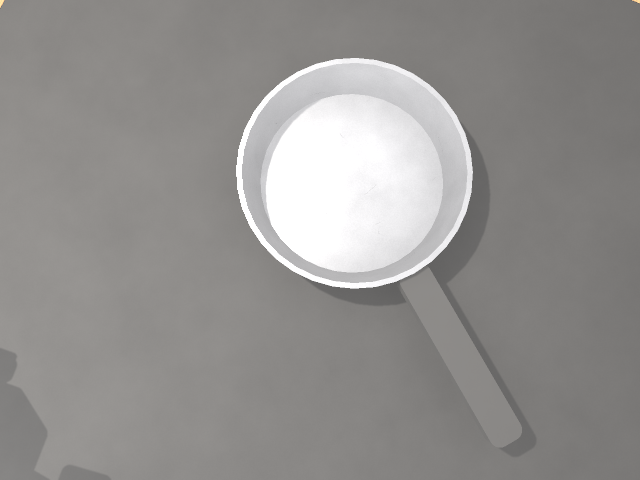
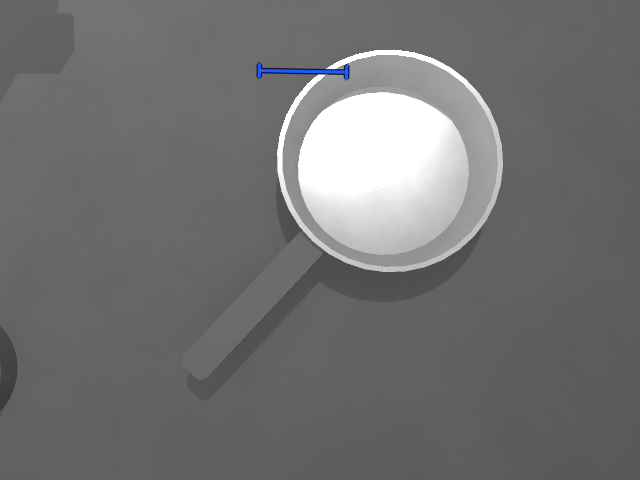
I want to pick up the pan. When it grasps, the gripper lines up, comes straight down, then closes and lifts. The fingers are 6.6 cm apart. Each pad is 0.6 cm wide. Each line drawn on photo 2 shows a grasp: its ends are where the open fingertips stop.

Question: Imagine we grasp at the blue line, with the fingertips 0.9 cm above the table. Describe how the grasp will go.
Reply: A finger hits the pan on the way in.
